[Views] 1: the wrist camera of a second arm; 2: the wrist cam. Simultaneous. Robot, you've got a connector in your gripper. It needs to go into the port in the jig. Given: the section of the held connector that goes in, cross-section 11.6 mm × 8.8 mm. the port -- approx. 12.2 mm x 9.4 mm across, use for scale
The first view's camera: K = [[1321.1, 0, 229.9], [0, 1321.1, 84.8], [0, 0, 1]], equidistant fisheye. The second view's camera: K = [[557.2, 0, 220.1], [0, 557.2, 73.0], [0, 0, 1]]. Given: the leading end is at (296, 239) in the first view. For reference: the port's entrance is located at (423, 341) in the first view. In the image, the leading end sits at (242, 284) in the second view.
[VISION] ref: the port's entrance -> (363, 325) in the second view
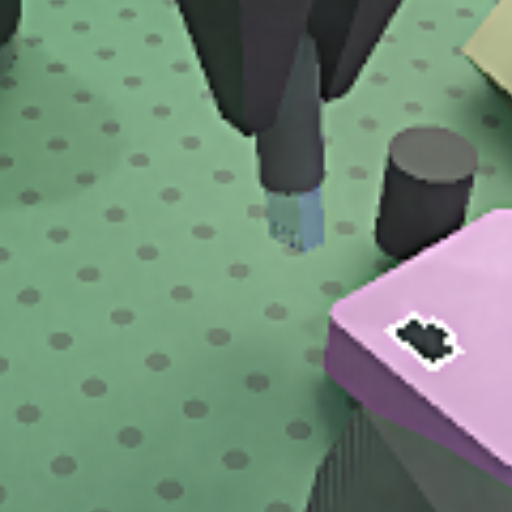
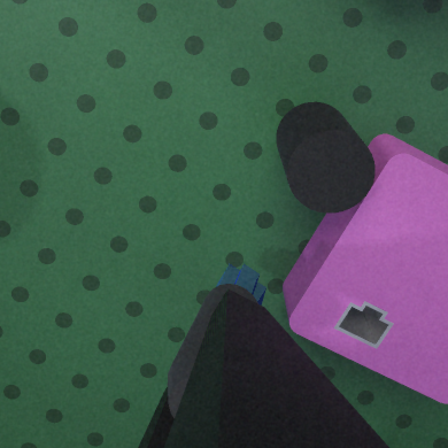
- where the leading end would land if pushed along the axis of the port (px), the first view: (295, 250)
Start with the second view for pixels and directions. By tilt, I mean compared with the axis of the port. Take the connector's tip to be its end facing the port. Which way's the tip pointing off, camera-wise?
Away from the camera.
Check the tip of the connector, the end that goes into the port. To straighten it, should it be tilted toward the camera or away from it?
Toward the camera
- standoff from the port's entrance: 3.3 mm
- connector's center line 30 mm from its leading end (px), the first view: (288, 118)
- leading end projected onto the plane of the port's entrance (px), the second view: (241, 277)
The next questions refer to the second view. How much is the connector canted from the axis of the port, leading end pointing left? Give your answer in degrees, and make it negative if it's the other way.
-10
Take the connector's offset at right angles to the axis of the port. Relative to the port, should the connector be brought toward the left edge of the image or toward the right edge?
It should be brought toward the right edge.
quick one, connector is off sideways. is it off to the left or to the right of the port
to the left
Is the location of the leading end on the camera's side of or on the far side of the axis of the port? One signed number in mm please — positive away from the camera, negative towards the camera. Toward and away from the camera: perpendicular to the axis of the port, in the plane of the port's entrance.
-23.1
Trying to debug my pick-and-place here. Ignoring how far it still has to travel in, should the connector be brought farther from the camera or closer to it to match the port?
Farther
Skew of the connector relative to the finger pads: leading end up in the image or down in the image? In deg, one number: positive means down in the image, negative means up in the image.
1
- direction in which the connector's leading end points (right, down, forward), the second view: [0.21, -0.07, 0.98]
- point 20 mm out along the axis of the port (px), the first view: (439, 273)
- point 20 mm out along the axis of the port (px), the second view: (384, 378)
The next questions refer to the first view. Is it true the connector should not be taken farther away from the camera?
Yes
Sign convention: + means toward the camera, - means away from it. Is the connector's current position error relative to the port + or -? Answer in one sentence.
The error is -.
